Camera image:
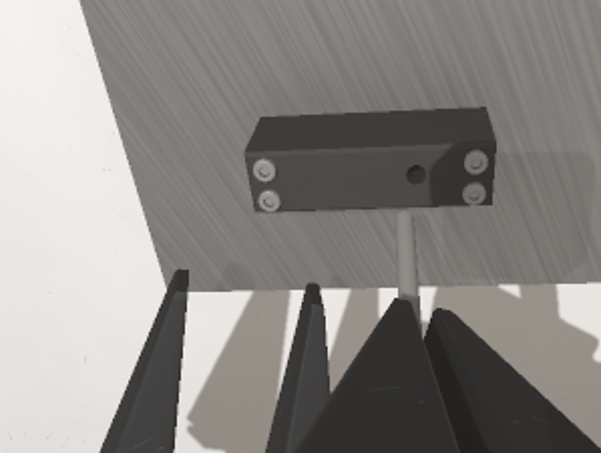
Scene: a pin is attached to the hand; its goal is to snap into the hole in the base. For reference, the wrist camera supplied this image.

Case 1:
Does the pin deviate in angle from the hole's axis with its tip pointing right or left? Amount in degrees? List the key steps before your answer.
Tip at (404, 217)
30 mm back along its center line: (408, 294)
If it were straight, that would be at (404, 276)
The difference has a component of 3.4 px right
At about 4.02 px/mm, that's 3.4 / 4.02 = 0.8 mm
Its tail end leans asin(0.8 / 30) = 2° that way, so its tip points left
So: Left, 2°
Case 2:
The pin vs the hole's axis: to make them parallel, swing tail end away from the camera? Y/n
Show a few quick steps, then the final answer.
If it were straight, the pin would be seen about 28° from end-on
It's seen about 39° from end-on
Its tail end leans 39 - 28 = 11° away from the camera, so its tip points towards the camera
So: No
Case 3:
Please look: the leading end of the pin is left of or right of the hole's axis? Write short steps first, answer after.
Tip at (404, 217), hole at (416, 174)
Gap along the axis ≈ 5.8 mm
Pushed straight in, it lands at (404, 208)
Its miss has a component of 12.8 px left
Scale that way ≈ 3.52 px/mm
Offset = 12.8 / 3.52 = 3.6 mm
So: Left
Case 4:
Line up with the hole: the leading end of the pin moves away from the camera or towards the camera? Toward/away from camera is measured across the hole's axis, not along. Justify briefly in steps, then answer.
Tip at (404, 217), hole at (416, 174)
Gap along the axis ≈ 5.8 mm
Pushed straight in, it lands at (404, 208)
Its miss has a component of 32.9 px away from the camera
Scale that way ≈ 3.25 px/mm
Offset = 32.9 / 3.25 = 10.1 mm
So: Towards
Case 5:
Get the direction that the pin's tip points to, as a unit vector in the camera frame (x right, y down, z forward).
[0.01, -0.77, 0.64]
